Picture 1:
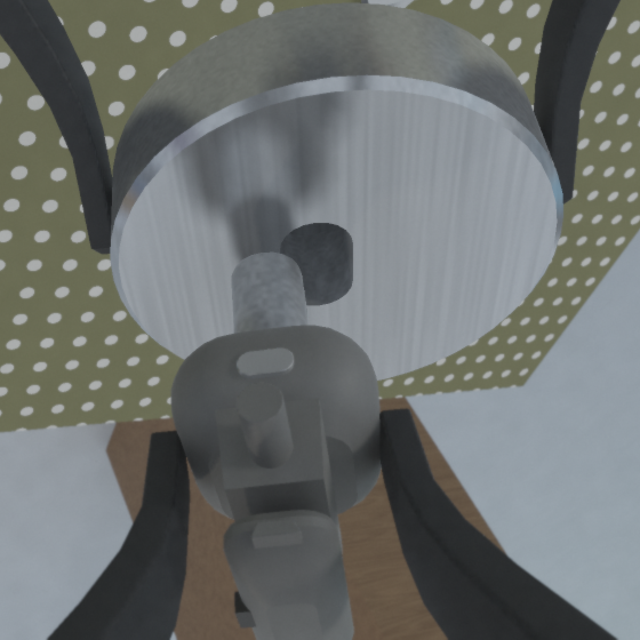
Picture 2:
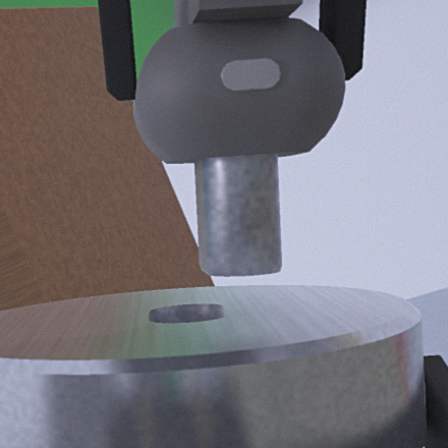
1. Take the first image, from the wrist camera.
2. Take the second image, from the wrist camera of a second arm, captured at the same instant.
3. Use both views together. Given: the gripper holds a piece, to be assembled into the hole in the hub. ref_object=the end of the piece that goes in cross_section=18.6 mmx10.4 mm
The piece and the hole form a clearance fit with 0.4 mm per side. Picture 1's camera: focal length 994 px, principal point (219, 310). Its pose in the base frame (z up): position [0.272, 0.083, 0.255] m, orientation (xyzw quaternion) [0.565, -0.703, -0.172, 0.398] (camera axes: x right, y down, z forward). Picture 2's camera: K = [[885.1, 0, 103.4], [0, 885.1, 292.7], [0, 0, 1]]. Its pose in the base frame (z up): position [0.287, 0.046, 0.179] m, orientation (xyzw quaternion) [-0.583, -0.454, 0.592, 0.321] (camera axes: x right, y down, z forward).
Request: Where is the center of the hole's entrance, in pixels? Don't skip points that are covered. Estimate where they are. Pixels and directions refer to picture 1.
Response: (317, 266)

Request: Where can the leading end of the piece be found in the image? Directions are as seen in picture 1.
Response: (269, 291)

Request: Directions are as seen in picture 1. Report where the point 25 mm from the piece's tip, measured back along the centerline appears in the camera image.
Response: (281, 433)

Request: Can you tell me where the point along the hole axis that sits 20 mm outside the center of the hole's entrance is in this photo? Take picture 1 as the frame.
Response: (332, 370)

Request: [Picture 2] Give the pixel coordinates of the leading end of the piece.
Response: (239, 270)

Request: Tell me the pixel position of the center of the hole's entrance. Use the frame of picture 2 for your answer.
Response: (187, 312)

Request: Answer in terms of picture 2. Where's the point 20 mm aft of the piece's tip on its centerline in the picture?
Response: (232, 127)

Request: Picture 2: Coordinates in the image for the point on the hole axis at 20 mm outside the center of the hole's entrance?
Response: (177, 174)

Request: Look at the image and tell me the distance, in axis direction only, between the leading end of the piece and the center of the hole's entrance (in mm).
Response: 5.8

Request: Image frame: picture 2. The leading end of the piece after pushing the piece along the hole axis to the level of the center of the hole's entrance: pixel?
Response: (242, 310)

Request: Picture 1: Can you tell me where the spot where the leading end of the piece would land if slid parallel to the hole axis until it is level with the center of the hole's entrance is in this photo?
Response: (266, 263)

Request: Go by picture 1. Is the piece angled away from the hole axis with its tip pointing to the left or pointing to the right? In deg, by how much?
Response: 1° right

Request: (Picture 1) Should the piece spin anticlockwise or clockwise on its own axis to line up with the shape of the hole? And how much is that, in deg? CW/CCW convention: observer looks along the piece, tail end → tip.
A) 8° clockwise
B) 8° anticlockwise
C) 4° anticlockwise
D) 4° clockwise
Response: D

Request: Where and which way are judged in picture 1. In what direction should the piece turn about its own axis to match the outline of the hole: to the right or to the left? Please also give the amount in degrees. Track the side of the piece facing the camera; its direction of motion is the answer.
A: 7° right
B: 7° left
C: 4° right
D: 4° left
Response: C

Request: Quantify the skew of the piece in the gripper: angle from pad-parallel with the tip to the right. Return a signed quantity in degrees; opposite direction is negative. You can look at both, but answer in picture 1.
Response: 1

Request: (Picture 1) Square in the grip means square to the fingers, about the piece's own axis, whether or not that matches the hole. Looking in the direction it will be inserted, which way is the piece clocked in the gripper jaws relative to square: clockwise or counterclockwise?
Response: Counterclockwise

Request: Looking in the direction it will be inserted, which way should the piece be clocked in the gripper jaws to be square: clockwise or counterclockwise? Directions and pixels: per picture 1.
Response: Clockwise

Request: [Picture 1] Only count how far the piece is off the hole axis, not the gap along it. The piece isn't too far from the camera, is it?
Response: No, it isn't.

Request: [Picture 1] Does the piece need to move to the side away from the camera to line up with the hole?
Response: Yes

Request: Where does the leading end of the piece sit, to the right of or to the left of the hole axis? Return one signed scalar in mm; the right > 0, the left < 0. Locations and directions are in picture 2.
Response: 7.8

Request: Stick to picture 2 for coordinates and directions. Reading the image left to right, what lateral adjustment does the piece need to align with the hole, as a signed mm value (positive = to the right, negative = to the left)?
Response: -7.8 mm
